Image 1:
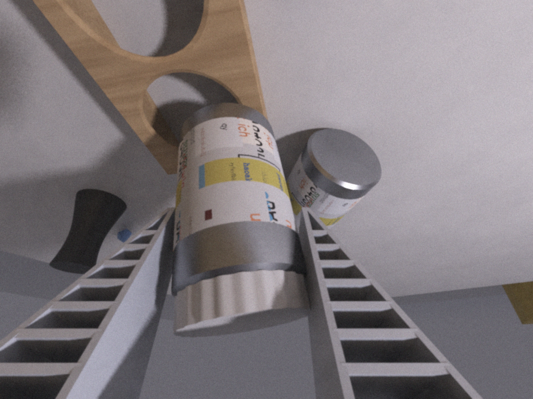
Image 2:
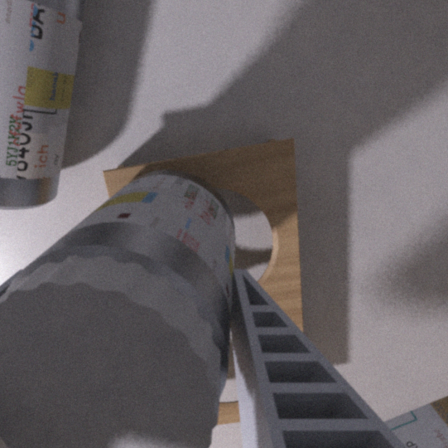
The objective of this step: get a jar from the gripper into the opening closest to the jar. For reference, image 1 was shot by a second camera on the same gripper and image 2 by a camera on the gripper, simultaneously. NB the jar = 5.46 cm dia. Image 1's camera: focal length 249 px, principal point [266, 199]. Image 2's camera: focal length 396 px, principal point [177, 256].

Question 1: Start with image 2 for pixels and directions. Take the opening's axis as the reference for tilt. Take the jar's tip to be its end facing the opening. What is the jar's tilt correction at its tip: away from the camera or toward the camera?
The tip needs 2° toward the camera.
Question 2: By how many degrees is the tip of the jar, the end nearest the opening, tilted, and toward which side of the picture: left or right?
9° to the right
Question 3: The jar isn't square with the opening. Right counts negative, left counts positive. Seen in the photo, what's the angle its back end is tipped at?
9°
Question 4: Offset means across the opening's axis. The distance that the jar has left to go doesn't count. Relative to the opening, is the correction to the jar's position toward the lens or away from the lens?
Away from the lens
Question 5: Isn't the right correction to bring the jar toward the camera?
No
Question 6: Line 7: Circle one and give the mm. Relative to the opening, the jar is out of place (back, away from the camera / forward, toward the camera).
Forward, toward the camera, 12 mm
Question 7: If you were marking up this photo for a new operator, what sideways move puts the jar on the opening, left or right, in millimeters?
Right, 17 mm
